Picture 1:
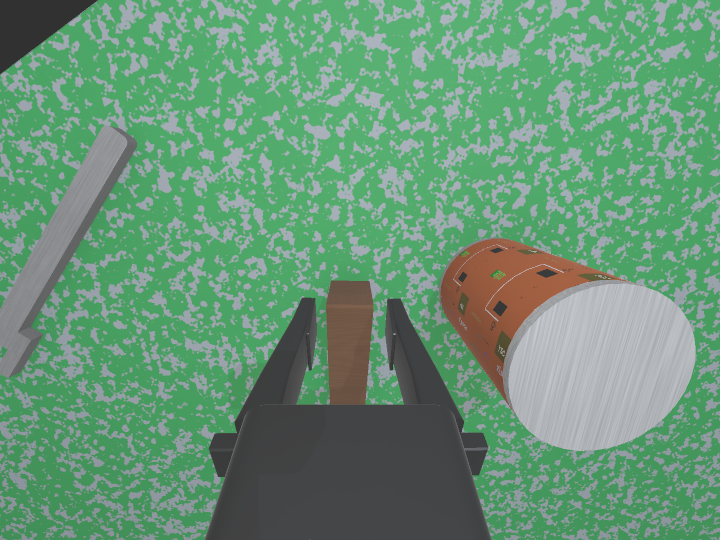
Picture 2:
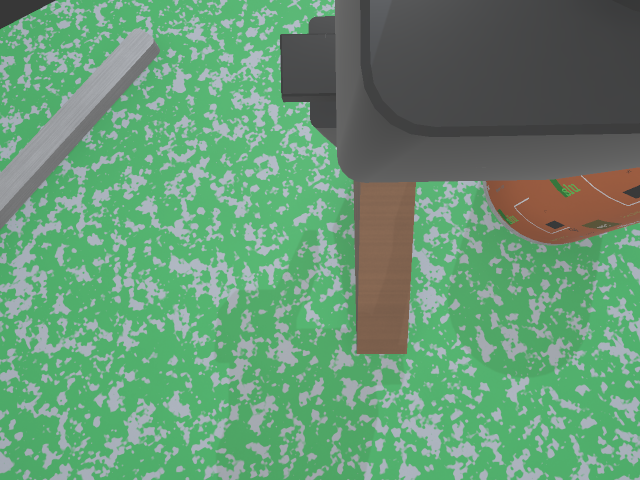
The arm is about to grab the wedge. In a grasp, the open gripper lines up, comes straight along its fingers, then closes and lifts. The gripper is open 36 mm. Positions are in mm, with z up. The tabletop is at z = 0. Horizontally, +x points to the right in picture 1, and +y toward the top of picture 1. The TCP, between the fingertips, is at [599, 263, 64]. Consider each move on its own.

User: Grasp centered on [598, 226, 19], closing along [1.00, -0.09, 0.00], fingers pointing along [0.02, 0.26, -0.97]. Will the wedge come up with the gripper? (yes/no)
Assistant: yes

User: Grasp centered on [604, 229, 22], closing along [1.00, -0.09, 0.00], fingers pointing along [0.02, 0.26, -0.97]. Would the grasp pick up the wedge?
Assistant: No.

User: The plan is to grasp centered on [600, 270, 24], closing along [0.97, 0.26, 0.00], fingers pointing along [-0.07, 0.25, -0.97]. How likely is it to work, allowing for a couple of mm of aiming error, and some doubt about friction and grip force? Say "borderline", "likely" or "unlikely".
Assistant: unlikely

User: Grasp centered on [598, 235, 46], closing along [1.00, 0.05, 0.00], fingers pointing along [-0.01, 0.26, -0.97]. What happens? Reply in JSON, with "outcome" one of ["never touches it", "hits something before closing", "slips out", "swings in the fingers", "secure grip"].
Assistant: {"outcome": "never touches it"}

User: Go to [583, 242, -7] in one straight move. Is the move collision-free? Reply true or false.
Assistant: false

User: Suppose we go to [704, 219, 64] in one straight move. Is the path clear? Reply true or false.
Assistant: false

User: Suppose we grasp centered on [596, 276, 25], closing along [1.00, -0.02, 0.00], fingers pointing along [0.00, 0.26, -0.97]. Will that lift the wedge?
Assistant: Yes.

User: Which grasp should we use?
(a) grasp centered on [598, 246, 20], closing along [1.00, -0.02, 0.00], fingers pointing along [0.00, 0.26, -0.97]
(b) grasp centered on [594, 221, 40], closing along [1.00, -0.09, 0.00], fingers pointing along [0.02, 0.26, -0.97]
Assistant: (a)

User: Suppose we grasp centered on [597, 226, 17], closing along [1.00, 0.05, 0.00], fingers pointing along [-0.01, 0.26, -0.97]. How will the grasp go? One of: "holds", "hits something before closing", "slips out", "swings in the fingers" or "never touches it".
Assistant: holds

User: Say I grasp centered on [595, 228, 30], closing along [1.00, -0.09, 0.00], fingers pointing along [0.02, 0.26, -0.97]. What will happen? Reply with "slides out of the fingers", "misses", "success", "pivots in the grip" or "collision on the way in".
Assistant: success

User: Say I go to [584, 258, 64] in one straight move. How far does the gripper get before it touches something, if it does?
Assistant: All the way
